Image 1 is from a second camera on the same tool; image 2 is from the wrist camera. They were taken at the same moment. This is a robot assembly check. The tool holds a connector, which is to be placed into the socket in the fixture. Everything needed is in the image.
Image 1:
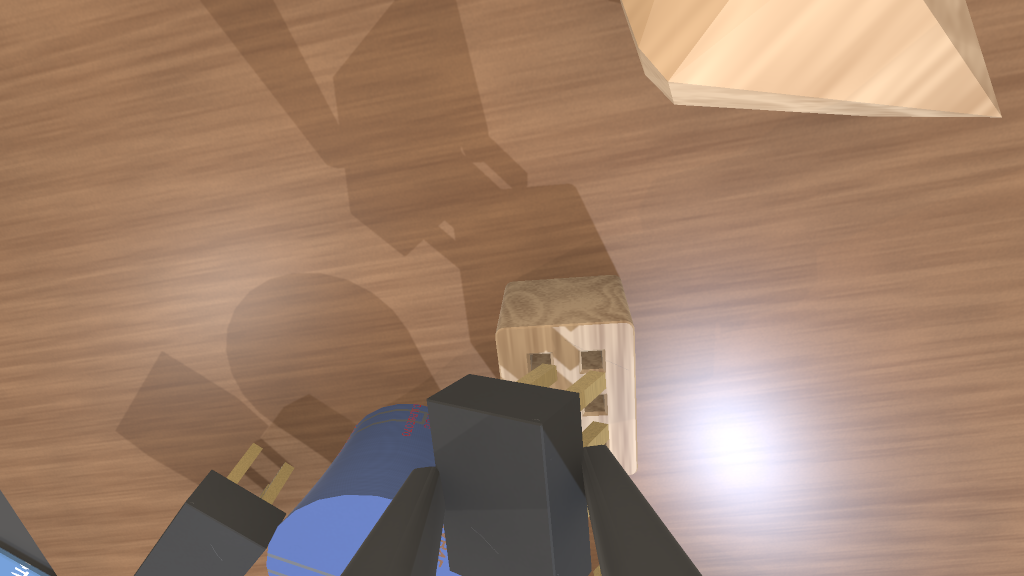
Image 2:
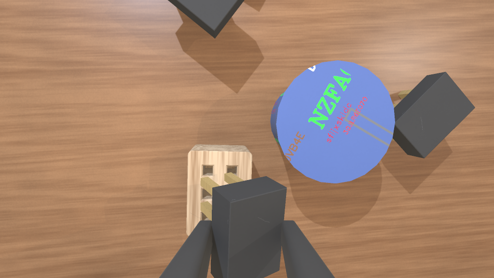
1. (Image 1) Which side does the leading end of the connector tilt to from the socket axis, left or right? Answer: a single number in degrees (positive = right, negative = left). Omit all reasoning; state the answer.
29
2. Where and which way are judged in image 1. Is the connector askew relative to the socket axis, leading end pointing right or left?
Right
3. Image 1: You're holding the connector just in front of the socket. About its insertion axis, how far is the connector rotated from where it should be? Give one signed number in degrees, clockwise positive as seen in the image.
-3°
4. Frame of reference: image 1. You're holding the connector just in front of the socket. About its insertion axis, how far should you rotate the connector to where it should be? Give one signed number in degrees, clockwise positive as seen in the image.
+3°
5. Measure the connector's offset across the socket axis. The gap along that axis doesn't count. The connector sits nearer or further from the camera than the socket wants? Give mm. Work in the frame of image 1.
Nearer, 1.1 mm.
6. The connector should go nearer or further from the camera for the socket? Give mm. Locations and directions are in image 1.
Further, 1.1 mm.
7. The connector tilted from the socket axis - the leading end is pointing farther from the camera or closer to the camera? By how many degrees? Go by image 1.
Farther, 8 degrees
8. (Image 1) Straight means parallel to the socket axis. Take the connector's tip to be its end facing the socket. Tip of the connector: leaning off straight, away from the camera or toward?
Away
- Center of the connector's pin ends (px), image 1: [577, 425]
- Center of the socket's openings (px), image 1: [569, 406]
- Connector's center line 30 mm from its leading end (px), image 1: [502, 494]
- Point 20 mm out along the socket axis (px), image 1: [571, 461]
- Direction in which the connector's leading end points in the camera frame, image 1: [0.55, -0.24, 0.80]
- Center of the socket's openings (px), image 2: [219, 194]
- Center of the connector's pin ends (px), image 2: [215, 202]
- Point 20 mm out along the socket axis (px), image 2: [218, 208]
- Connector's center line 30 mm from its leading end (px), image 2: [252, 235]
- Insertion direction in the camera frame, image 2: [-0.09, -0.09, 0.99]
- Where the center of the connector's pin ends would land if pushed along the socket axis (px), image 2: [216, 196]
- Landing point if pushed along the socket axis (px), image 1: [575, 402]
